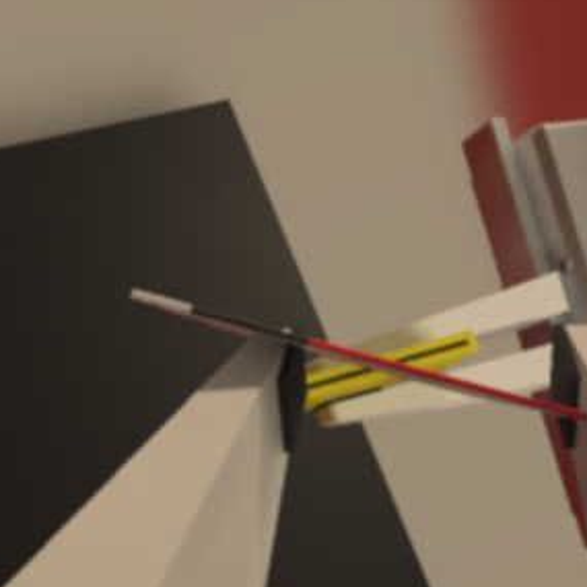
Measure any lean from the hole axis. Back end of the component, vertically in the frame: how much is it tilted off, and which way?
6.7°, down

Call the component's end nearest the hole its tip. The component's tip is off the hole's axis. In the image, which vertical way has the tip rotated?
Up

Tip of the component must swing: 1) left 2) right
1

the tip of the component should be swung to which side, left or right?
left

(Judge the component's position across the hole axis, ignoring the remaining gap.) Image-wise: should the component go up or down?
Down

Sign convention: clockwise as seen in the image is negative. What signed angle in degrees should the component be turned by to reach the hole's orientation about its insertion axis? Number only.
31.1

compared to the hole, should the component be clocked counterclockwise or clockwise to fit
counterclockwise

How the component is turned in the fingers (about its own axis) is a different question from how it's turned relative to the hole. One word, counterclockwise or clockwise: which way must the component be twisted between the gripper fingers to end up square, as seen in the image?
counterclockwise

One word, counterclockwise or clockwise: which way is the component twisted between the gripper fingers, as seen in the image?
clockwise

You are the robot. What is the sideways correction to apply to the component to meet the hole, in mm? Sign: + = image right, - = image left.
+3 mm

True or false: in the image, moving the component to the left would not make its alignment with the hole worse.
False
